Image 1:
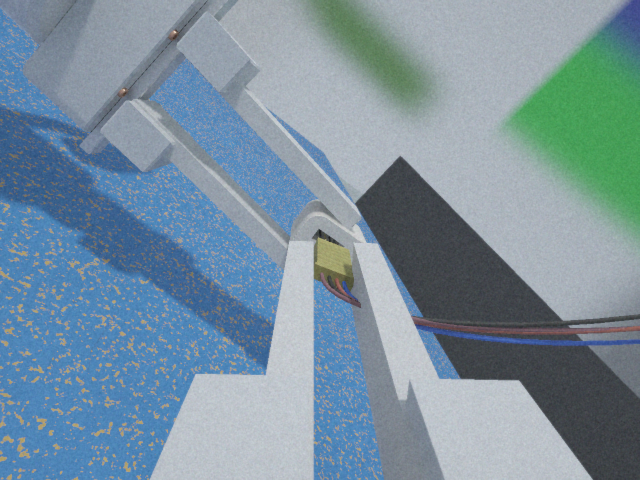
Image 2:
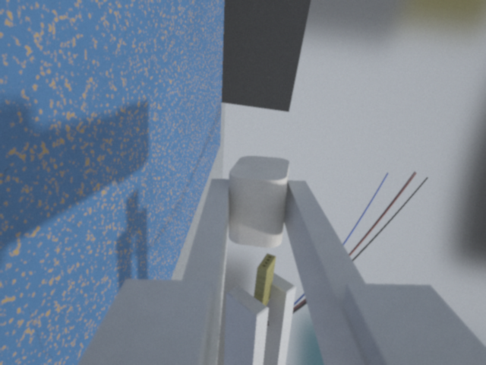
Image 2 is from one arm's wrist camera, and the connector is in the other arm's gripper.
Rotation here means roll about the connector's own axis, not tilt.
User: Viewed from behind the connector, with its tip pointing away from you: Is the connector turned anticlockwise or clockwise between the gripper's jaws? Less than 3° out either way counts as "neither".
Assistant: Clockwise
